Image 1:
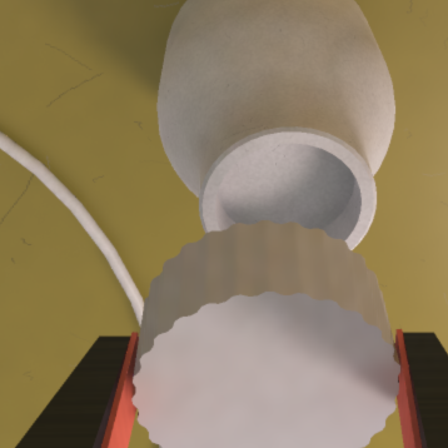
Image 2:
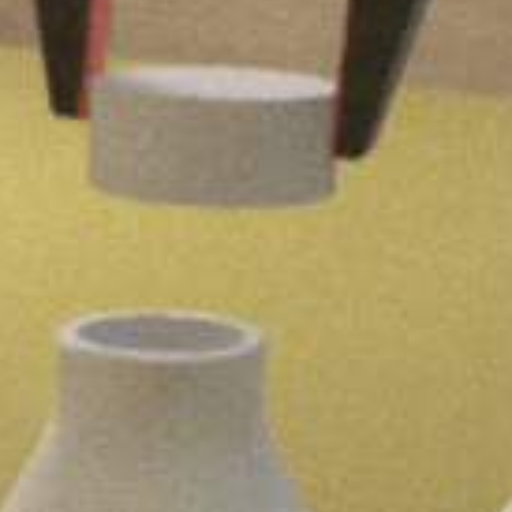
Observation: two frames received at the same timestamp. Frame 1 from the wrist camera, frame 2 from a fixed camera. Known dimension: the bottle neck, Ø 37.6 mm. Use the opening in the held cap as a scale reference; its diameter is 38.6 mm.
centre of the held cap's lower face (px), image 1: [265, 317]
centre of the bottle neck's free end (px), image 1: [289, 207]
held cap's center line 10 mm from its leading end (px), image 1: [267, 357]
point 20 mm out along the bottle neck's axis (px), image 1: [296, 266]
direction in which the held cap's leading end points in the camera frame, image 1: [-0.09, -0.52, 0.85]
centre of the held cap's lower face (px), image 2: [210, 186]
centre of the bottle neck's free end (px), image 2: [161, 333]
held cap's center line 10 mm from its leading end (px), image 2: [213, 130]
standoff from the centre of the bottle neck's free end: 25.9 mm
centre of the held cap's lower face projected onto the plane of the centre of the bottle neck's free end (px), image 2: [205, 328]
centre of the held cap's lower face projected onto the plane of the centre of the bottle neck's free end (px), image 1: [260, 236]

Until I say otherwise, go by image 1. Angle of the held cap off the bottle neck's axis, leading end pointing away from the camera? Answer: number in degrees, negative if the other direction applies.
-1

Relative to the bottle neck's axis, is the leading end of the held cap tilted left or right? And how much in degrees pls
0°

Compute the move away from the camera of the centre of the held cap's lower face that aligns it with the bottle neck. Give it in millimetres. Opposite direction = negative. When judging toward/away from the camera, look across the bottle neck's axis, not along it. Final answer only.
-6.6

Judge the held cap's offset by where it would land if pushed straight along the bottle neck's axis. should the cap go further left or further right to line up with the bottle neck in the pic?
further right
